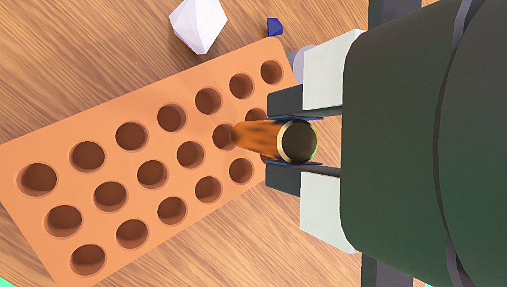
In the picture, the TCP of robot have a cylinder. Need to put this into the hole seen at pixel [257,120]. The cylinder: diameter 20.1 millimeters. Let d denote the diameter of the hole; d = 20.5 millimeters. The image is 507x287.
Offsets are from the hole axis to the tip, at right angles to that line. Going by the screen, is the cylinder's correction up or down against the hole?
The correction is up on the screen.
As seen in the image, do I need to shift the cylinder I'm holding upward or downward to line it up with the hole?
upward
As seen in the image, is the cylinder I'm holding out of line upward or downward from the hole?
downward
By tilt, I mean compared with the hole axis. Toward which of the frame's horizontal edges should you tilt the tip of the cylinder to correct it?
Toward the bottom edge
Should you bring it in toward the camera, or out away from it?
Out away from it
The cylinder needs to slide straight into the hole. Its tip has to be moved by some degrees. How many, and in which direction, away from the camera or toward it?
8 degrees, toward the camera.
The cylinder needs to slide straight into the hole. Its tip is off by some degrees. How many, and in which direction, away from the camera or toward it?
8 degrees, away from the camera.
